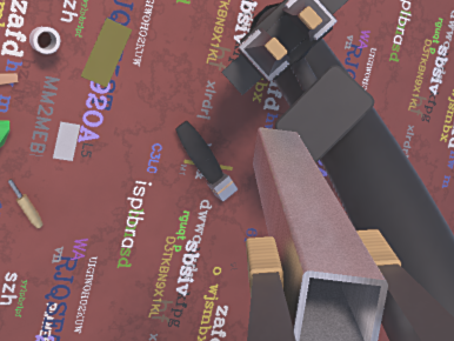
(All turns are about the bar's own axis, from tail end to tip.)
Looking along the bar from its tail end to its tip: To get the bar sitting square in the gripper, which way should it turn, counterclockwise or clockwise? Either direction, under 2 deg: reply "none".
Counterclockwise
